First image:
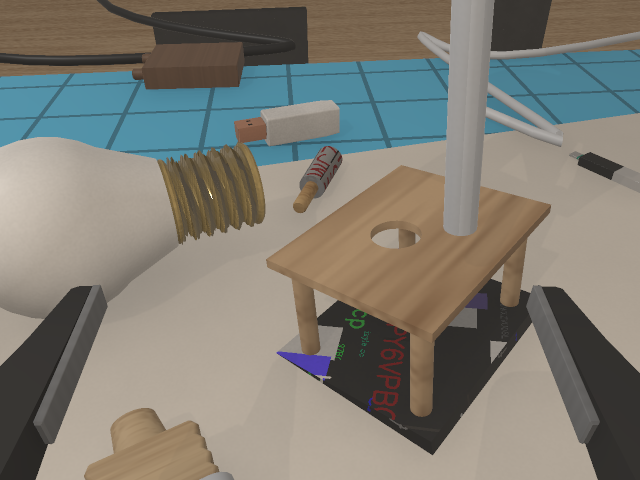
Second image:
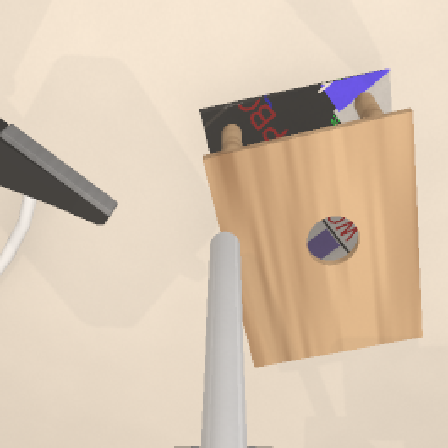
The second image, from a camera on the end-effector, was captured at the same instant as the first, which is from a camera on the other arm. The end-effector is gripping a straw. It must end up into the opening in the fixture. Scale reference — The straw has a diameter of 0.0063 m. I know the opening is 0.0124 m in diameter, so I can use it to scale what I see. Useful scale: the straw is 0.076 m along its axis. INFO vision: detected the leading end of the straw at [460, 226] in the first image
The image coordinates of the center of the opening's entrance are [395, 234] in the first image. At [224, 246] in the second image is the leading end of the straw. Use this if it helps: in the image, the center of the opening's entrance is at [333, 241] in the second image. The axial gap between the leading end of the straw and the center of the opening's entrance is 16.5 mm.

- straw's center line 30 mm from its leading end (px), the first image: [468, 69]
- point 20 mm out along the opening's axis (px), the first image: [394, 158]
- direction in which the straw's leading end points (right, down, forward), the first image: [0.09, 0.83, 0.55]
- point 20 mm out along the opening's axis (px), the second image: [345, 284]
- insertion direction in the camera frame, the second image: [0.00, -0.63, 0.77]
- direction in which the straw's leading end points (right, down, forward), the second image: [0.00, -0.63, 0.78]
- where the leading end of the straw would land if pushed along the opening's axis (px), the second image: [224, 212]
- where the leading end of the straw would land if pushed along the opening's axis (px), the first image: [456, 294]
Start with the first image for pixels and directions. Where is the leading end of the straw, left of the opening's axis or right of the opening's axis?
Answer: right
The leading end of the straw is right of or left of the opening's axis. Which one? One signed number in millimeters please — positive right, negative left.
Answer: 13.4
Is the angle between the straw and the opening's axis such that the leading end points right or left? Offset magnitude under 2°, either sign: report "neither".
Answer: neither
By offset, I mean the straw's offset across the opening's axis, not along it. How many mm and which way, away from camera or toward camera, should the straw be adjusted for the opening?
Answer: 22.5 mm away from the camera.
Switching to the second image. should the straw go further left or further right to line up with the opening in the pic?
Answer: further right
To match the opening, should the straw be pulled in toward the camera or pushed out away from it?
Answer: Pushed out
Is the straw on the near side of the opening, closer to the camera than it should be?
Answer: Yes
